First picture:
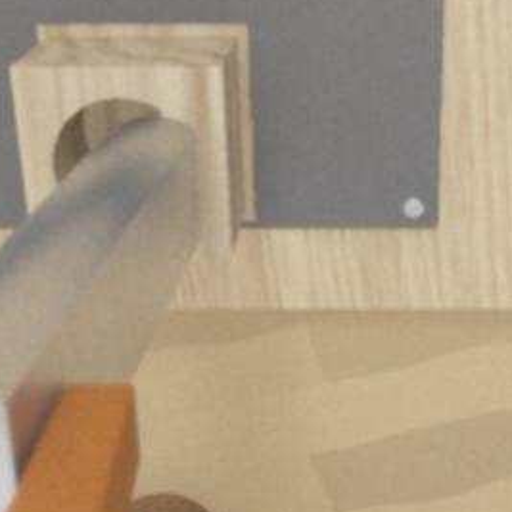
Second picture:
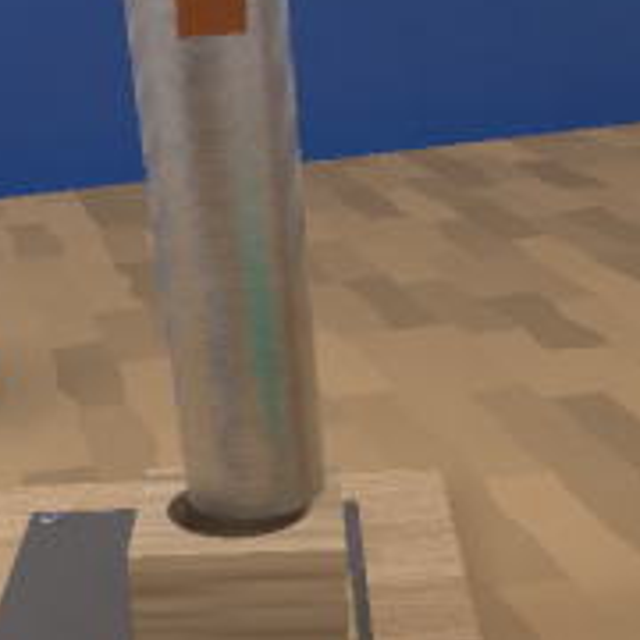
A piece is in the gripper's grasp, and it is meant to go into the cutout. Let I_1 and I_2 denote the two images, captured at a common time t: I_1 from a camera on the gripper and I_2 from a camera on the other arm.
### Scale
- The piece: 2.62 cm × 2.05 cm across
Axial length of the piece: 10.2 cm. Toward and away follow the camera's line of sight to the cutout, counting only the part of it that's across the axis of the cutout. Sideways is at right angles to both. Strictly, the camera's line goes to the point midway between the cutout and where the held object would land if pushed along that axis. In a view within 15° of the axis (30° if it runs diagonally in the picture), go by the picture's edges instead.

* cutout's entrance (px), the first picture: (124, 167)
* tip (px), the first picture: (158, 184)
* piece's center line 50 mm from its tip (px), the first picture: (85, 290)
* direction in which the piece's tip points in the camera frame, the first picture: [0.03, -0.33, 0.94]
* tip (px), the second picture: (256, 487)
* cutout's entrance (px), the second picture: (238, 506)
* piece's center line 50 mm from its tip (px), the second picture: (228, 227)
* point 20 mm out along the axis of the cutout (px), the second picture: (232, 404)
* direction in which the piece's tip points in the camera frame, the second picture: [0.13, 0.88, 0.45]
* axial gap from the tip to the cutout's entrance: 0.9 mm
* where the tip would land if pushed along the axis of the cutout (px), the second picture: (256, 491)
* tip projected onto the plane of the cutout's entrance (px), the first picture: (159, 182)

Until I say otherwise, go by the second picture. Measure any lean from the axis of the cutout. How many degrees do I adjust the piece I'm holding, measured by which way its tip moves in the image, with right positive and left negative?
-3°

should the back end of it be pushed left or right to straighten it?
right

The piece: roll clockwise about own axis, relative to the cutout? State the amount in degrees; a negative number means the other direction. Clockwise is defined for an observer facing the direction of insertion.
0

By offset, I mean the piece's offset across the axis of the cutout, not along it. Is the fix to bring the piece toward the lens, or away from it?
Toward the lens, 6.1 mm.

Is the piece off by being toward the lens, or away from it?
Away from the lens, 6.1 mm.

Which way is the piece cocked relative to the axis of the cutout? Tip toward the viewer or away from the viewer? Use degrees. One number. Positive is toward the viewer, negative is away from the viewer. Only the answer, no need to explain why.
-2

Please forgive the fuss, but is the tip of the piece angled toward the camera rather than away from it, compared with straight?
No

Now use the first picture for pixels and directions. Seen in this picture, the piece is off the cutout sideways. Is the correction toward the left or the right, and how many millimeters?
Toward the left, 7.0 mm

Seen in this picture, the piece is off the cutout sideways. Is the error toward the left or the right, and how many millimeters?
Toward the right, 7.0 mm
